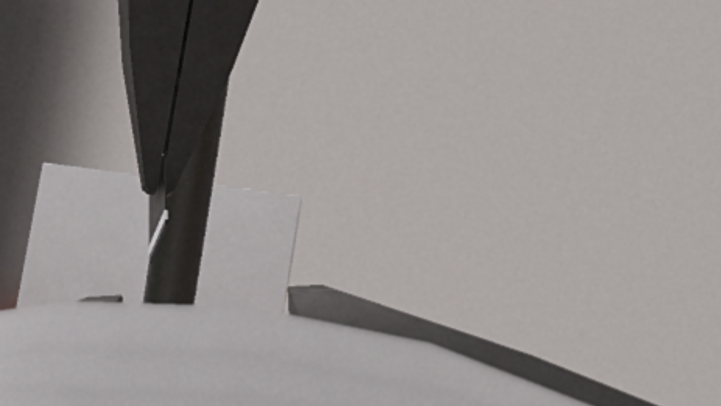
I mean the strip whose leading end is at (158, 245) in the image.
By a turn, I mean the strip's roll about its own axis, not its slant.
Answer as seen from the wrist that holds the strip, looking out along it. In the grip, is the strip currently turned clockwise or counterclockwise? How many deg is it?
counterclockwise, 5°
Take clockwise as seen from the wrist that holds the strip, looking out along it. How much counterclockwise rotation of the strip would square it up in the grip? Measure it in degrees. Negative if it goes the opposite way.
-5
